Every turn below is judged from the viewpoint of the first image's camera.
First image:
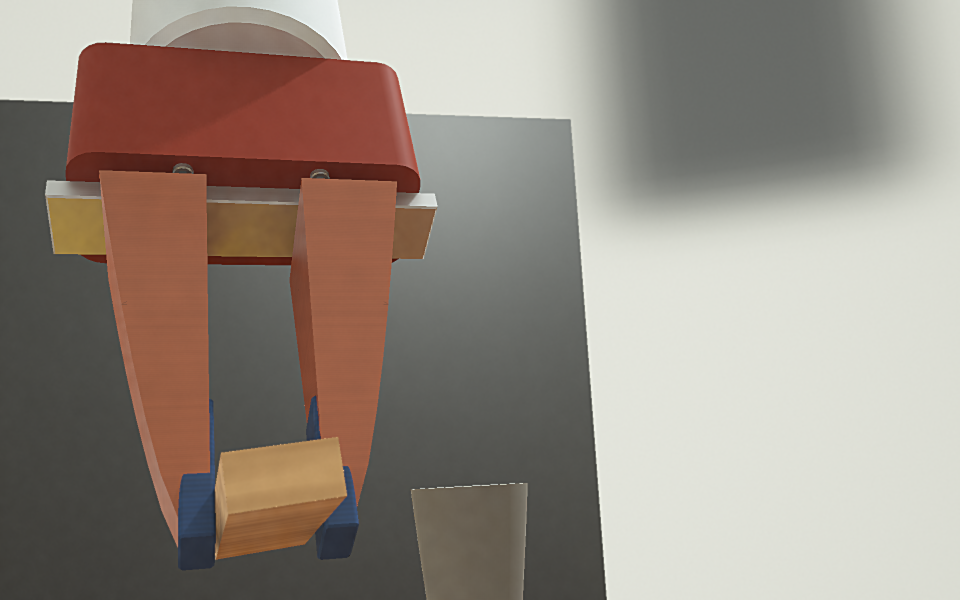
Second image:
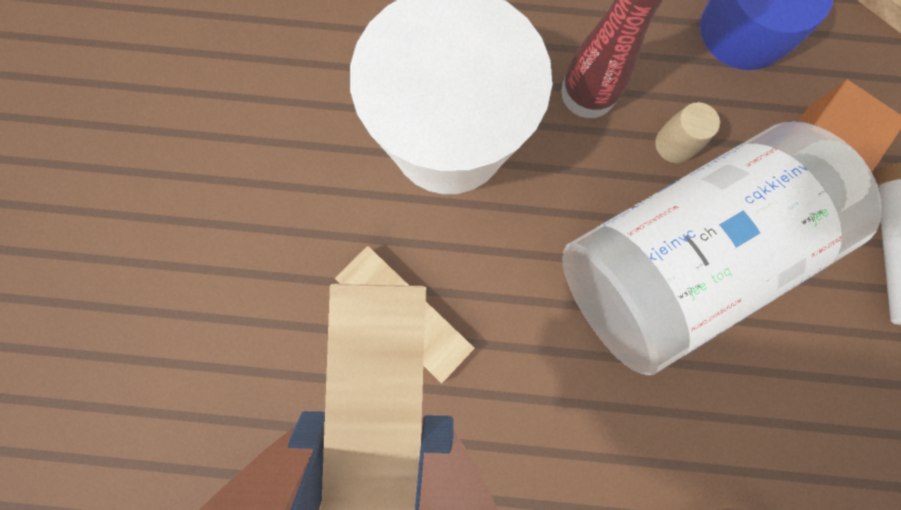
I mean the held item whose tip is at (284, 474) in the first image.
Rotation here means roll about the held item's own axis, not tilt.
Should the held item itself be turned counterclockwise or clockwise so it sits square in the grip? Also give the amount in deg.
6° clockwise
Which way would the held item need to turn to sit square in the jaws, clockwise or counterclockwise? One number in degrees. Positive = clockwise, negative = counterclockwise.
6
